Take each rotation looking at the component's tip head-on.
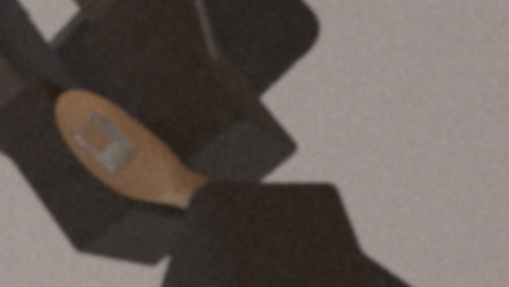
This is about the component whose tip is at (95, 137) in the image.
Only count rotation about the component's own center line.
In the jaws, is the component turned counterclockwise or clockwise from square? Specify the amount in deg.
8° counterclockwise
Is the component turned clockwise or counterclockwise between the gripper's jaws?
Counterclockwise
